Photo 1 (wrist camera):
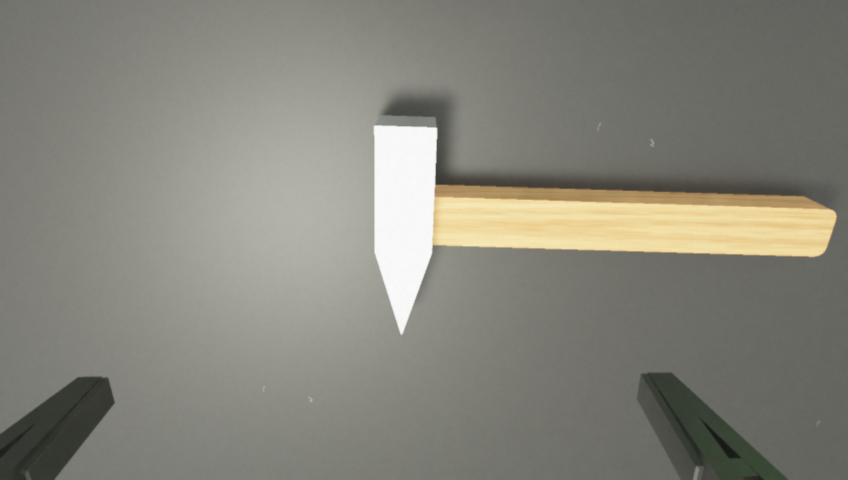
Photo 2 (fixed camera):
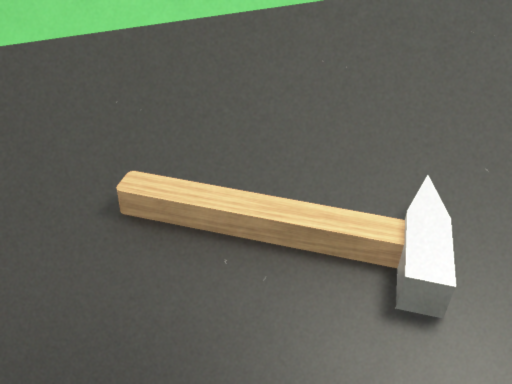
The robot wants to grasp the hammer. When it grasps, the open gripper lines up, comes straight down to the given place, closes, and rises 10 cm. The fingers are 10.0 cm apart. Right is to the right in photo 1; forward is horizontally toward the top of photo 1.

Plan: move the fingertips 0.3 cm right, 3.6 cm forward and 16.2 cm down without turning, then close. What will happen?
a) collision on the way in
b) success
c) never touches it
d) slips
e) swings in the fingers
c
